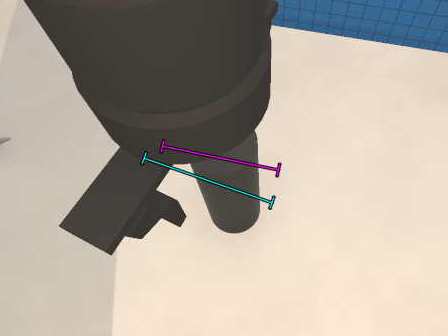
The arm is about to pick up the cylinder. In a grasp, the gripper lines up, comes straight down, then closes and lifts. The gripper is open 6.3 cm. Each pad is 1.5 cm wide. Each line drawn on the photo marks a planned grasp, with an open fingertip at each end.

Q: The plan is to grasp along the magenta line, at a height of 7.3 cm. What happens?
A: It's held firmly, and lifts cleanly.
